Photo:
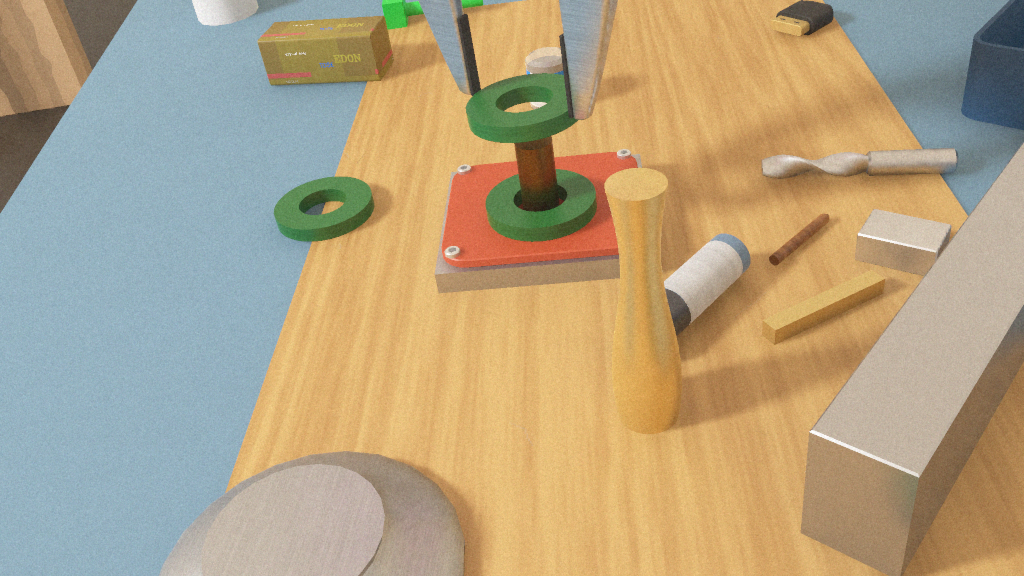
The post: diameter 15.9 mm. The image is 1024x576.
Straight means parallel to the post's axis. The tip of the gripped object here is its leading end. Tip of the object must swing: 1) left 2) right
1

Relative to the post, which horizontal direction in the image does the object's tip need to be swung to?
Left

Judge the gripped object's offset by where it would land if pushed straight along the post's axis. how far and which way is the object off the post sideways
1.2 mm left

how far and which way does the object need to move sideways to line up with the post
1.2 mm right

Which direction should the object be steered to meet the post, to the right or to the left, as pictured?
It should be steered to the right.
